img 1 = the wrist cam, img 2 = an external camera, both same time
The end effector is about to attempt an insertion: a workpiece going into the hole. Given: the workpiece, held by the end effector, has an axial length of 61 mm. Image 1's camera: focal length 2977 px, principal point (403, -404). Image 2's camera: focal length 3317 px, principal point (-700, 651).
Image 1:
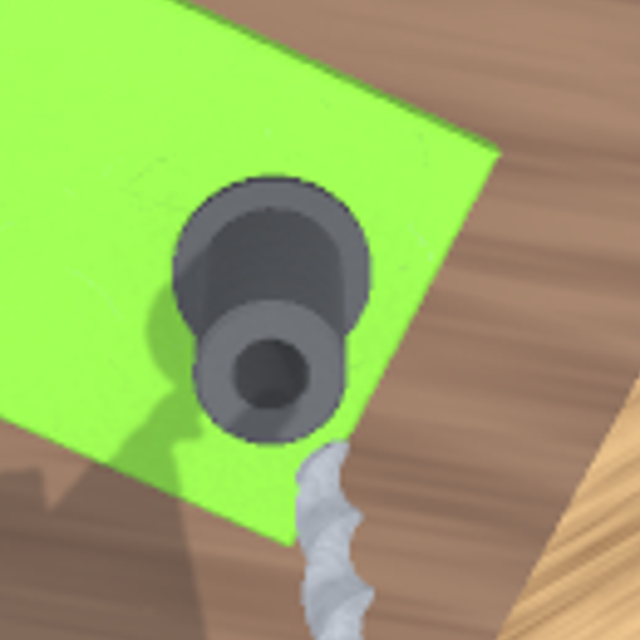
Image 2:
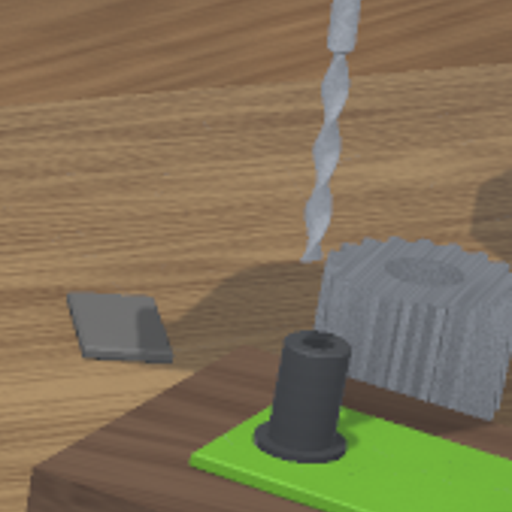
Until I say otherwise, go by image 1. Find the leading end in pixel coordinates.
(321, 462)
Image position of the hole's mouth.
(270, 376)
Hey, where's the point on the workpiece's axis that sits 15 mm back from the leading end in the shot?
(336, 572)
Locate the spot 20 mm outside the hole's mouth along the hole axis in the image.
(268, 524)
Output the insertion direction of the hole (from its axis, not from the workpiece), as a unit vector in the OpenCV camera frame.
[-0.04, -0.18, 0.98]
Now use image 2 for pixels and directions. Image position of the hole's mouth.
(318, 342)
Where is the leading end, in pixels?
(311, 258)
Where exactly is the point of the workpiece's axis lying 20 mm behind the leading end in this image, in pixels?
(328, 135)
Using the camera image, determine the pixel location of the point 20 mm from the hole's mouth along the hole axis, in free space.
(340, 220)
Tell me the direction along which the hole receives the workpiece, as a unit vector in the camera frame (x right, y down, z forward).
[-0.03, 0.88, 0.48]
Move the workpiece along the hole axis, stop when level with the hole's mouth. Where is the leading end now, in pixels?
(296, 341)
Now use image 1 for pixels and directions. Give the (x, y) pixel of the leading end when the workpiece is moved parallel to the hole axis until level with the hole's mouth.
(319, 365)
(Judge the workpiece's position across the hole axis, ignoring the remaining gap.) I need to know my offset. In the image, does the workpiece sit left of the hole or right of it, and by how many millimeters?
Right of it, 3.2 mm
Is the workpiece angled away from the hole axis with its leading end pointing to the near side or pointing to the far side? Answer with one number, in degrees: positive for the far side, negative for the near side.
3
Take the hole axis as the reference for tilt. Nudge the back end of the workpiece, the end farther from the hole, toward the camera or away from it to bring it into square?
Away from it
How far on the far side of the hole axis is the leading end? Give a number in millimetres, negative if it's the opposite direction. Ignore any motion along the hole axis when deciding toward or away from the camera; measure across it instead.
-0.7
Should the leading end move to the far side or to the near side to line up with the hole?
far side
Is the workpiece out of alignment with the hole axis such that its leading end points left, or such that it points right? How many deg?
left, 2°
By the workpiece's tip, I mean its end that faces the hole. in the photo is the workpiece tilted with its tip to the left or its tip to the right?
left
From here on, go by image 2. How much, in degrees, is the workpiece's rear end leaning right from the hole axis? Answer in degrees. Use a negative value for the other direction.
-2
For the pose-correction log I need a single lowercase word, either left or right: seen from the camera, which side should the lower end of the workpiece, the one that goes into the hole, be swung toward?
left
